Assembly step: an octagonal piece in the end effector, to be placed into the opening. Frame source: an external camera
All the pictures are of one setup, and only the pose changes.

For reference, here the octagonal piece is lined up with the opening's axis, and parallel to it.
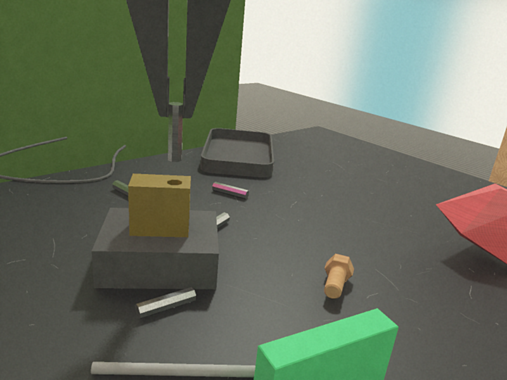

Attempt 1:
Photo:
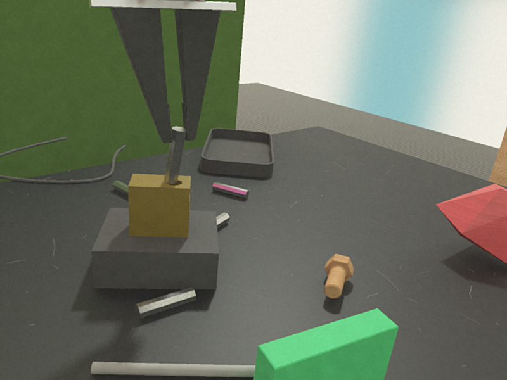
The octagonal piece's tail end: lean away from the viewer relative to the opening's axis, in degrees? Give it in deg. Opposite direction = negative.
-3

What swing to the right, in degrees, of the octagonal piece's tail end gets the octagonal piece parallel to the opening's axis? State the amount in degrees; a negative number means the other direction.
-8

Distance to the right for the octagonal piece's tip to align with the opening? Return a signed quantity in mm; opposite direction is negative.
+3
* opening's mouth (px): (174, 182)
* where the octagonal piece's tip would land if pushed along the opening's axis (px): (170, 181)
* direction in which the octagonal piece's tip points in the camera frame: [-0.23, 0.88, 0.42]
